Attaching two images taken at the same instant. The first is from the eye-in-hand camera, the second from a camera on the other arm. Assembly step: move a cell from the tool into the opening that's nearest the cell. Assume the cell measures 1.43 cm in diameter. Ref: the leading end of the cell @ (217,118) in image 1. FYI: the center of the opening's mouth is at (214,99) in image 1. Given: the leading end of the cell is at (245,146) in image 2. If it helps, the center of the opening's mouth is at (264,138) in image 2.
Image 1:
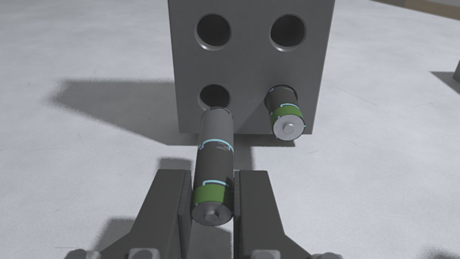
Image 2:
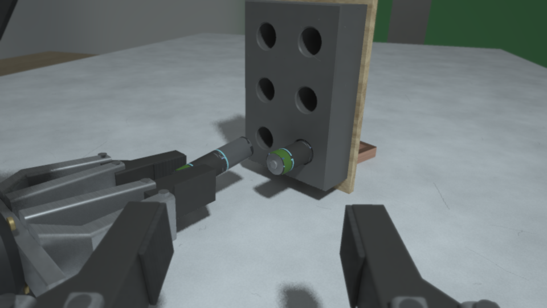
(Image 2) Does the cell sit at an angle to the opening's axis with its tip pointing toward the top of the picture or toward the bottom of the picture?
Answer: Up

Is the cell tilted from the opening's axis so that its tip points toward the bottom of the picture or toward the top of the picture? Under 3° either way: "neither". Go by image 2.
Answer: Up

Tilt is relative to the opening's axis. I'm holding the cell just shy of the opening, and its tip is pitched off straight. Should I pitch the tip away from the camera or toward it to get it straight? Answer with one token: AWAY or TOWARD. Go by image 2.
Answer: AWAY

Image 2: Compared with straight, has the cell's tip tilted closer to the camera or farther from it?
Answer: Closer to the camera.
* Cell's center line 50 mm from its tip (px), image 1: (211,214)
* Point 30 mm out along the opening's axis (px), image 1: (211,132)
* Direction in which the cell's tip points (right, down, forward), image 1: [0.01, -0.64, 0.77]
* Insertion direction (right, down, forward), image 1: [0.01, -0.53, 0.85]
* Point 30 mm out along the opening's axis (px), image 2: (230,150)
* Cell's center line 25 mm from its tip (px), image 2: (215,162)
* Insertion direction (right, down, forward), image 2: [0.67, -0.28, 0.69]
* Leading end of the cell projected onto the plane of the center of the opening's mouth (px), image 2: (266,139)
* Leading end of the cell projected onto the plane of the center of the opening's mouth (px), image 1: (218,99)

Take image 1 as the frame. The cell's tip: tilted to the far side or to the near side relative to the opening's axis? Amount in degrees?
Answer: Near side, 8°

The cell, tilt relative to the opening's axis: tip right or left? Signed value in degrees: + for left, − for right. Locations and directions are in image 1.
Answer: 1
